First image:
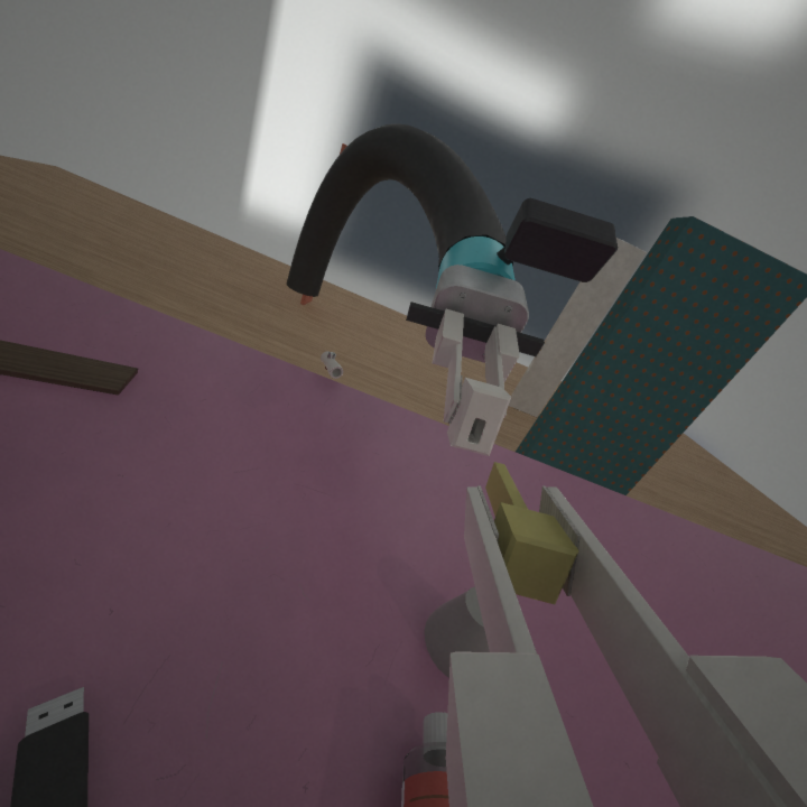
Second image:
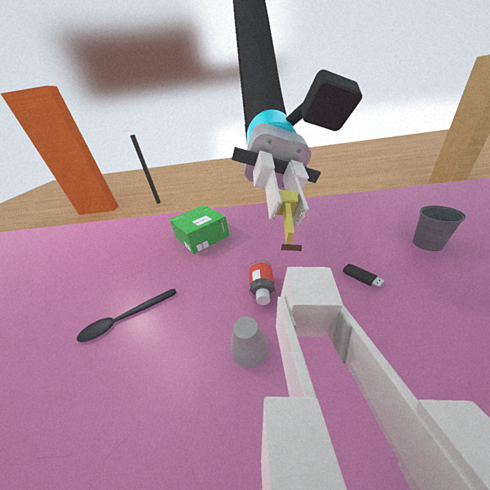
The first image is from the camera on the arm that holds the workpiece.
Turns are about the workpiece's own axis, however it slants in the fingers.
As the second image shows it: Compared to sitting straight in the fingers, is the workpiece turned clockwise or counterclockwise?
counterclockwise
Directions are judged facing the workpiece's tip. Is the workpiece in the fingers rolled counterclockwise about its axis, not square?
yes
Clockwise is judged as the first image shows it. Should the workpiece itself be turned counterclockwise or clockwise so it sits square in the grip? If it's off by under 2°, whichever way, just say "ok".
counterclockwise
